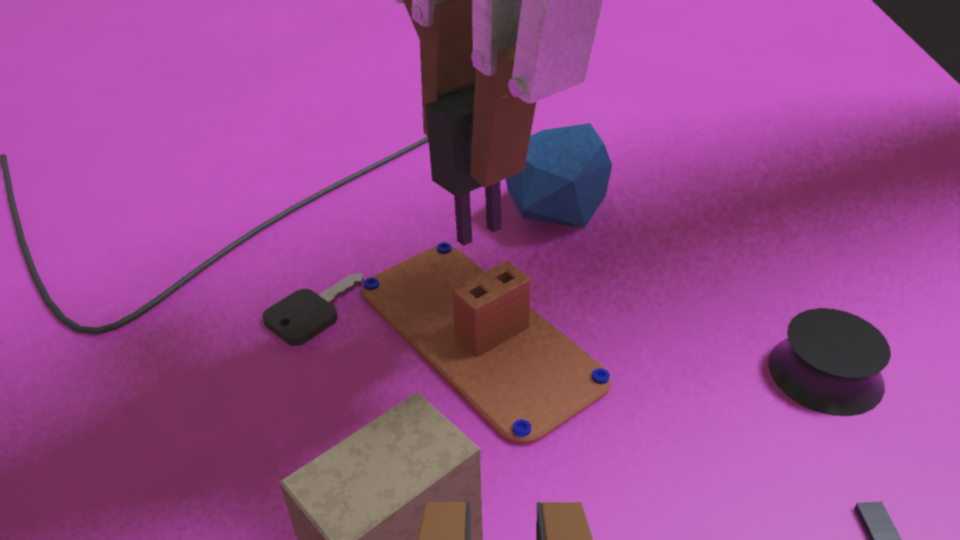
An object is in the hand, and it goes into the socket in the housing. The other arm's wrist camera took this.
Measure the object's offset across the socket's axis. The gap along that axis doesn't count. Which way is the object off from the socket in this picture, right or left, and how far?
Left, 3.8 mm
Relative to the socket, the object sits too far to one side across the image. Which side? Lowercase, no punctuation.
left
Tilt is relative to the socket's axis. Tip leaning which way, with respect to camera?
Toward the camera.
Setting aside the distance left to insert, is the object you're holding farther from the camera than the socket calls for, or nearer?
Nearer
